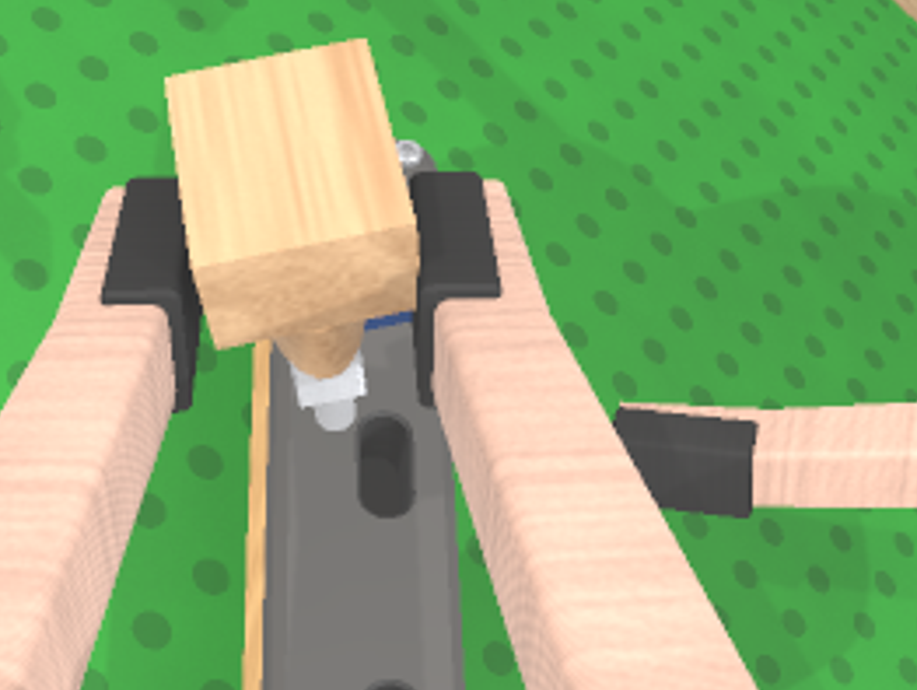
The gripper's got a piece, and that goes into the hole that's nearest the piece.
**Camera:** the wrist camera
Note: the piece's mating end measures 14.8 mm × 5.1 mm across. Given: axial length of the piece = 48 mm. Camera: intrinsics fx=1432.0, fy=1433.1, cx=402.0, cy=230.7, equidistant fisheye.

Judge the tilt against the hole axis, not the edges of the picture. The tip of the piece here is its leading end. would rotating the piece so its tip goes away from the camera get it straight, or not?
no
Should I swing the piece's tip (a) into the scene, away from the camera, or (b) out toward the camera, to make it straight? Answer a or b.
b
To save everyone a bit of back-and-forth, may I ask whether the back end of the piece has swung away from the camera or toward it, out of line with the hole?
Toward
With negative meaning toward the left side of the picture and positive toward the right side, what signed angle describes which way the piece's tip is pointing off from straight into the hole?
+10.4°
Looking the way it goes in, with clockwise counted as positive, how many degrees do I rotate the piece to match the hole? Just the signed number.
+10.4
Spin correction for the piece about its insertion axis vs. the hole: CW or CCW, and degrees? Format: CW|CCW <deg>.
CW 10.4
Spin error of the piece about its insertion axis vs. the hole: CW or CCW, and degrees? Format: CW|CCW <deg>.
CCW 10.4
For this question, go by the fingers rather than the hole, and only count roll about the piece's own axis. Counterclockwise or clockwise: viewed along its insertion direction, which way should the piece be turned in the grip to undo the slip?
It should be turned clockwise in the grip.
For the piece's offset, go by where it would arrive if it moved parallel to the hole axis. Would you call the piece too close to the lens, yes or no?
Yes
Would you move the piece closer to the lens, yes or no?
No
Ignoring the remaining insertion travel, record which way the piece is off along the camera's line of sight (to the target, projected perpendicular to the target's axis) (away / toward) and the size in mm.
Toward, 4 mm
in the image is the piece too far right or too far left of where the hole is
too far left
